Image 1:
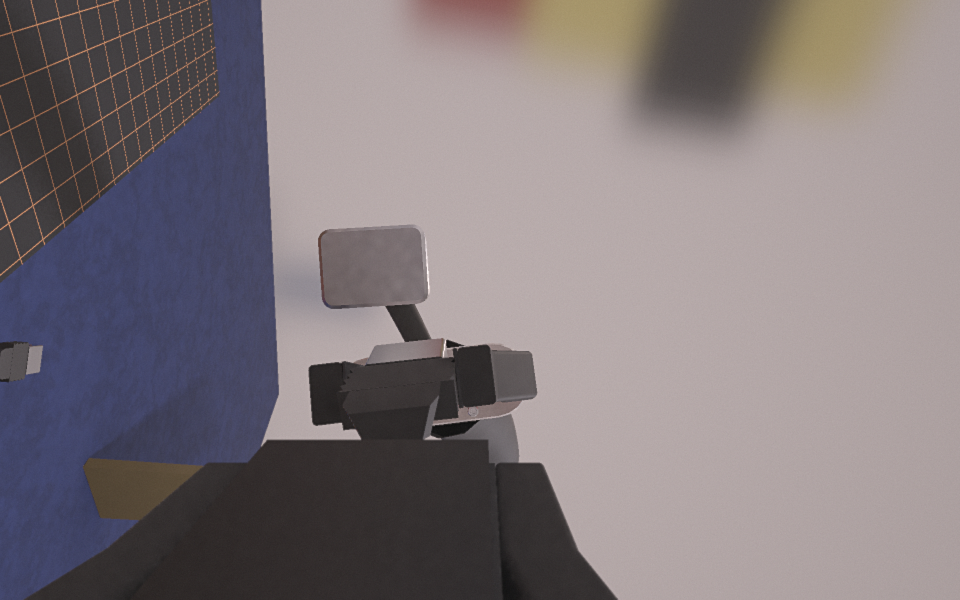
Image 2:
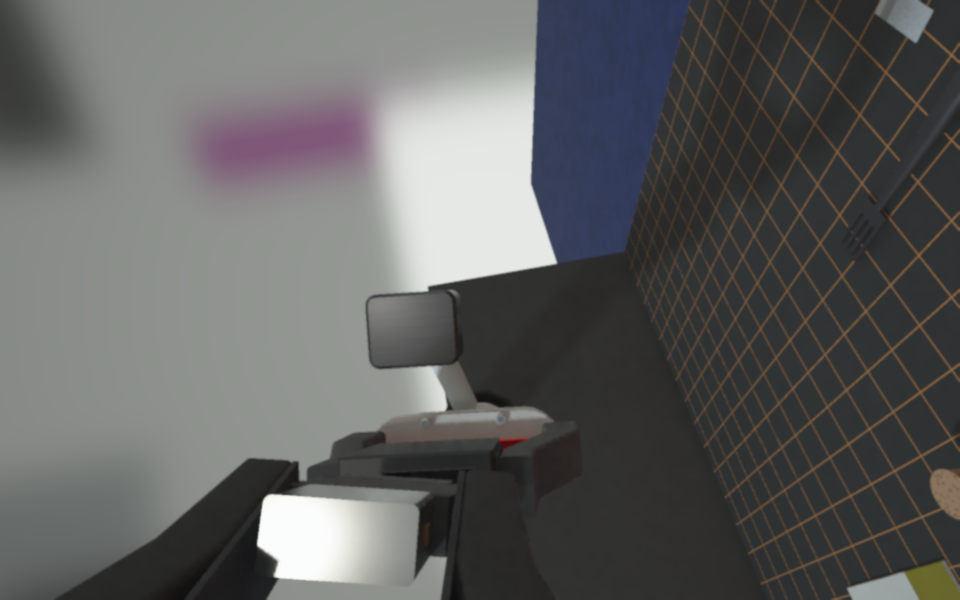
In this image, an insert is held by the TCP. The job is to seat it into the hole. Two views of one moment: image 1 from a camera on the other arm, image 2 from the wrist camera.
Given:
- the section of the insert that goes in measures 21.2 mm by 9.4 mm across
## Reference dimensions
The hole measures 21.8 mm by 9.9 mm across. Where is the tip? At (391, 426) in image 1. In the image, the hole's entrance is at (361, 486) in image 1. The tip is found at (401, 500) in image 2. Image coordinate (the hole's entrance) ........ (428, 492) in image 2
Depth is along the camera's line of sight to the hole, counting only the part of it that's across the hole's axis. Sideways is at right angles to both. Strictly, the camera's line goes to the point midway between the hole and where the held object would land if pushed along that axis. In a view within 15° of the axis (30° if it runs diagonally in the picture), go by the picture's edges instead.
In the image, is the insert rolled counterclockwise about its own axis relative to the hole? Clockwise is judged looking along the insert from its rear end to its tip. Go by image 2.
No

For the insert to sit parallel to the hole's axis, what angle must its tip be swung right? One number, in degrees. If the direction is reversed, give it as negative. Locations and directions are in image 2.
1

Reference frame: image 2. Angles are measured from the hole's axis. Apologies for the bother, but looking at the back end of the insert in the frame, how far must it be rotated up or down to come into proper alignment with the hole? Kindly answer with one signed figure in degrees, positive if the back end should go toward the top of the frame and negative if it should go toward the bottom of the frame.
-3°

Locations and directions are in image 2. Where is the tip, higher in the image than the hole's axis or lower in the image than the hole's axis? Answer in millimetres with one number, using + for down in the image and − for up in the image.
-1.8

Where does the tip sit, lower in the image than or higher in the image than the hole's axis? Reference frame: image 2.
Higher
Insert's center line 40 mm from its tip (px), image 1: (410, 362)
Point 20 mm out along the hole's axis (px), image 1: (380, 438)
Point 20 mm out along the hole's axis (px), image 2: (413, 507)
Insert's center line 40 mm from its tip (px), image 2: (345, 534)
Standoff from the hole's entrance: 21.9 mm
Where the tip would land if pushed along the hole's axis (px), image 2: (419, 484)
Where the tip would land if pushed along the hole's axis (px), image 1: (373, 476)

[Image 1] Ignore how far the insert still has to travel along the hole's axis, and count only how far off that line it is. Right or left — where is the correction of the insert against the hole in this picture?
Left

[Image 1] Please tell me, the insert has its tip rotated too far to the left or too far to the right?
Too far to the right.

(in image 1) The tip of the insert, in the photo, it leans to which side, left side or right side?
right
